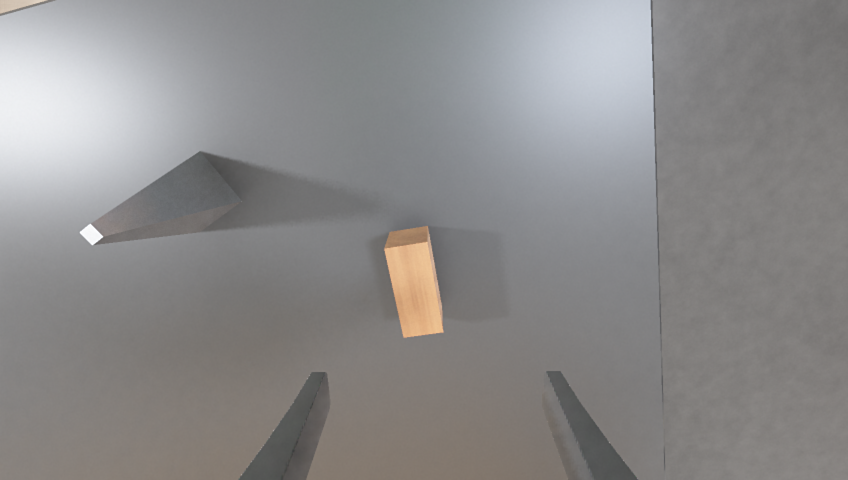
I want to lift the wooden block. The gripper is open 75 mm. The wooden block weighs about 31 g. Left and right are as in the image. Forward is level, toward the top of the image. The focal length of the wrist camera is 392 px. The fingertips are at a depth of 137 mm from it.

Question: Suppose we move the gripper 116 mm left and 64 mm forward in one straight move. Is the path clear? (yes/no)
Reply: yes

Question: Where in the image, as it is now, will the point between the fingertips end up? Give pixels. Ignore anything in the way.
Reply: (53, 208)

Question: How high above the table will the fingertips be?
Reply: 136 mm
